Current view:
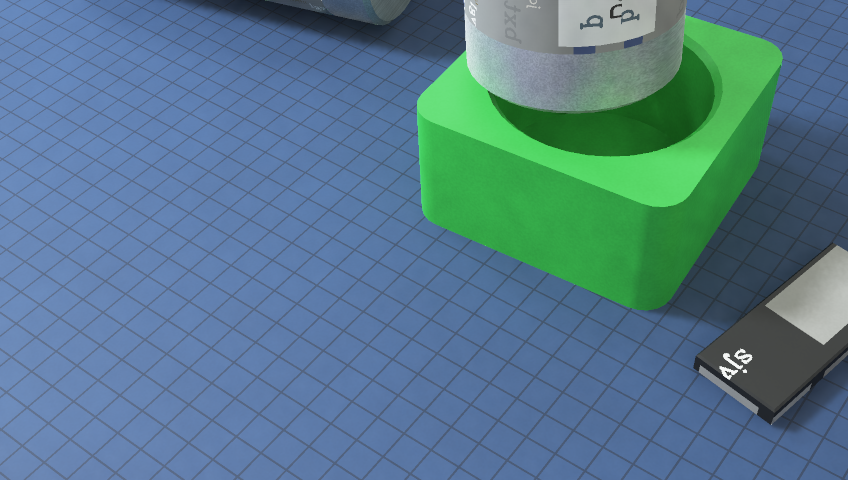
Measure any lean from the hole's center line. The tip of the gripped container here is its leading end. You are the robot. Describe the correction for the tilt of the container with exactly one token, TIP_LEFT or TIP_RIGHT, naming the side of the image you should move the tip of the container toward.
TIP_LEFT
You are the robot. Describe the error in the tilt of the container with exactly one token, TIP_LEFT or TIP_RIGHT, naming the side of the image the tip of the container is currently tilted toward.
TIP_RIGHT
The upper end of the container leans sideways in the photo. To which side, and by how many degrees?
Left, 3°
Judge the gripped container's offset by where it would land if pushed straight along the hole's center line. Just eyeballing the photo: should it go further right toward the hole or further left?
It should go further right.
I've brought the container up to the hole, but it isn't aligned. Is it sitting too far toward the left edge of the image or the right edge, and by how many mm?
The left edge, 9.4 mm
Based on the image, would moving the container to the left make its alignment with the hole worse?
Yes
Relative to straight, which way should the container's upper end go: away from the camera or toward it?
Its upper end should go toward the camera.
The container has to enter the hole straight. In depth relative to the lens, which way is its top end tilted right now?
Away from the lens
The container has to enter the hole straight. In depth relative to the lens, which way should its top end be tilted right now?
Toward the lens
